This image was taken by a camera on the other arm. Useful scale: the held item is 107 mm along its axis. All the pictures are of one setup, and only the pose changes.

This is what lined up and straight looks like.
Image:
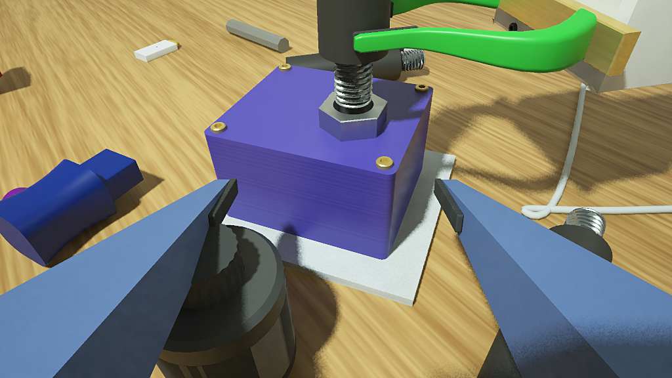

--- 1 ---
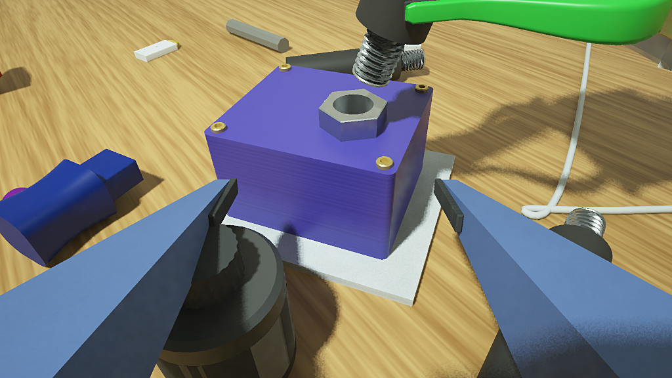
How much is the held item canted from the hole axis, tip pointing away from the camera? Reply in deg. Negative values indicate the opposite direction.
+2.6

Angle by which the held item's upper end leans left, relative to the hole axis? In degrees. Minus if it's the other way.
-18.5

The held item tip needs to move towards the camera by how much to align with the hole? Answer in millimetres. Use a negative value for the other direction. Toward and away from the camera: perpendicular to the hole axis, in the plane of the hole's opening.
-2.8

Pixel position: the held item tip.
(370, 76)

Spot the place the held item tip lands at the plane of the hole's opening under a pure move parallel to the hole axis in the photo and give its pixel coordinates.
(369, 107)

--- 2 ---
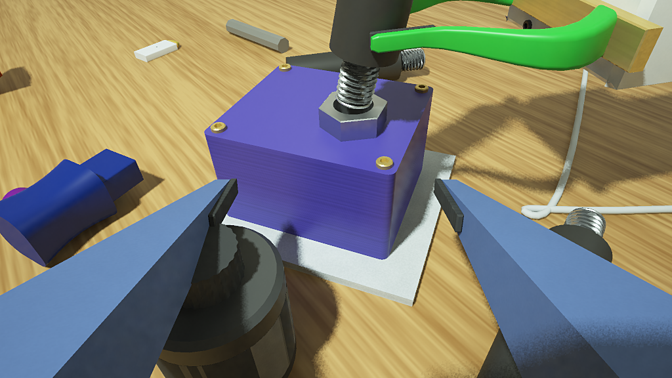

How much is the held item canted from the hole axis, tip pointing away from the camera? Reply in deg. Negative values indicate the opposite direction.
+0.6

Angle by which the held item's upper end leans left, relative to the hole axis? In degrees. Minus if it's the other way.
-10.7

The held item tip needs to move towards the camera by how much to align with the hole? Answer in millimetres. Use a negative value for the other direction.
-0.1

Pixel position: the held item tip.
(353, 99)

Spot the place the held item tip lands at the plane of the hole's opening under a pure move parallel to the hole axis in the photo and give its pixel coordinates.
(353, 104)

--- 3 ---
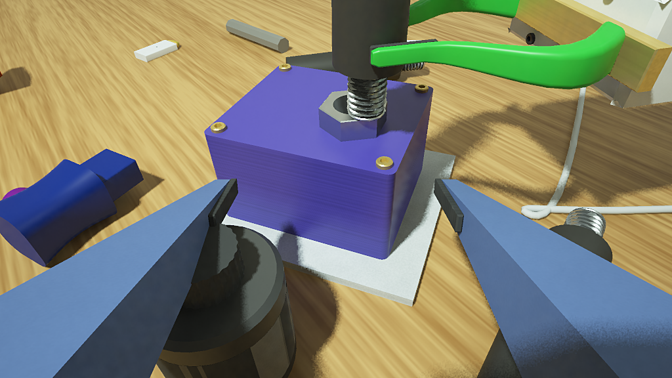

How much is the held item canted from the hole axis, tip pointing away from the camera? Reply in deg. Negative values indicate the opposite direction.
+2.4

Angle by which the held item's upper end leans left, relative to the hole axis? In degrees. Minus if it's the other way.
-0.7

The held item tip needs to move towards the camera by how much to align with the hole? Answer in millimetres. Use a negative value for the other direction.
-6.8

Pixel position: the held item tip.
(366, 111)

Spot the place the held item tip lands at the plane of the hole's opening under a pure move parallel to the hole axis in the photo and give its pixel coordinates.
(366, 112)

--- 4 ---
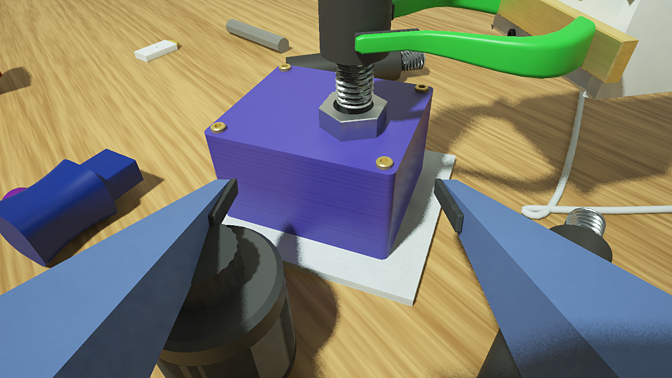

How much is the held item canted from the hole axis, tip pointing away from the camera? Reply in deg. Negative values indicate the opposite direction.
-0.1

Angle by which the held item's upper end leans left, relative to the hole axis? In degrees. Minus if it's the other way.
0.0

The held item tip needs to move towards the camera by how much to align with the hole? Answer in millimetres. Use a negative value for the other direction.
+0.1

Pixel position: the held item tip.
(354, 100)

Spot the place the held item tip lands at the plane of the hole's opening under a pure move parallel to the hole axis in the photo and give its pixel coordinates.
(354, 103)

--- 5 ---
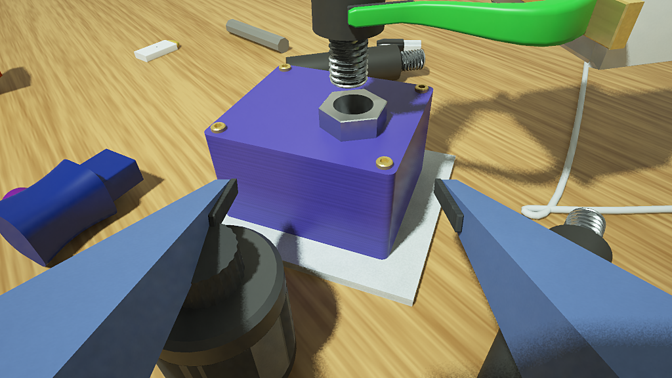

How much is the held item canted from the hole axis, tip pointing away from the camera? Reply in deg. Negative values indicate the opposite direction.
0.0

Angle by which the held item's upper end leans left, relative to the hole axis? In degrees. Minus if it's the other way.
0.0

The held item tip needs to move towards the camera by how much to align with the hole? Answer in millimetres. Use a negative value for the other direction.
+1.5

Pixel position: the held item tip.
(348, 80)

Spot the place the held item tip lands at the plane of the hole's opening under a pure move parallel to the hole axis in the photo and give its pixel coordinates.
(348, 102)

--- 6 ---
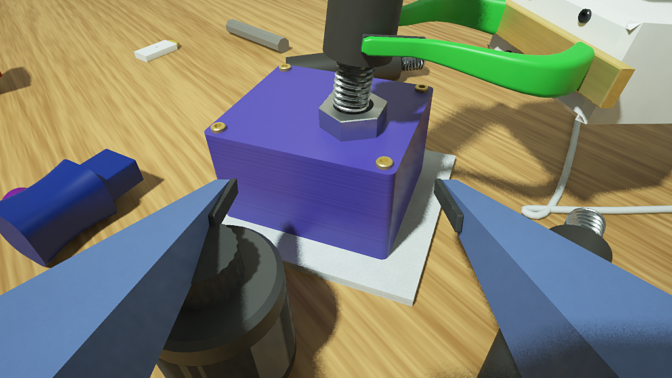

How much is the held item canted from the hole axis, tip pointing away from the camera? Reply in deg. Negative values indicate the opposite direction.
-2.3

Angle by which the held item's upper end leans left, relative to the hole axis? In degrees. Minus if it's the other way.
-7.8

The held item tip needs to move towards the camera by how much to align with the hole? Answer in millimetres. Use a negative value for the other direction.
-2.1

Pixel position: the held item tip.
(350, 103)

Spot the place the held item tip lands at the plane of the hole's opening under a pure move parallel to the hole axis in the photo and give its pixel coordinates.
(350, 106)

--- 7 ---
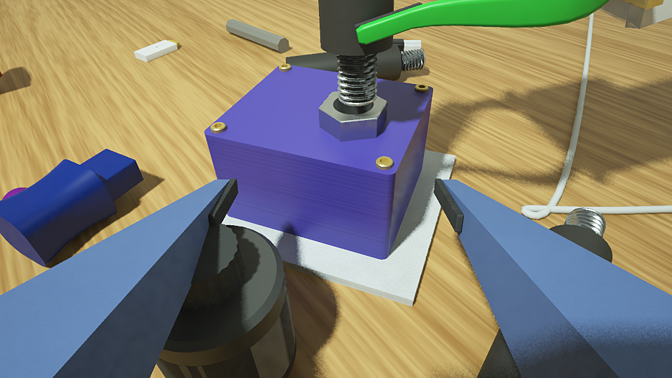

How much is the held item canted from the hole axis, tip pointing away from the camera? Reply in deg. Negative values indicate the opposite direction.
-5.6

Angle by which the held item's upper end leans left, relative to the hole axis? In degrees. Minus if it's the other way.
+1.3

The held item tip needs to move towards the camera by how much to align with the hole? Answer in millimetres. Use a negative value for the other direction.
-5.8

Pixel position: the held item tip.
(357, 98)

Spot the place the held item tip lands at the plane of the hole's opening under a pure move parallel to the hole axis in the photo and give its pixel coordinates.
(357, 111)
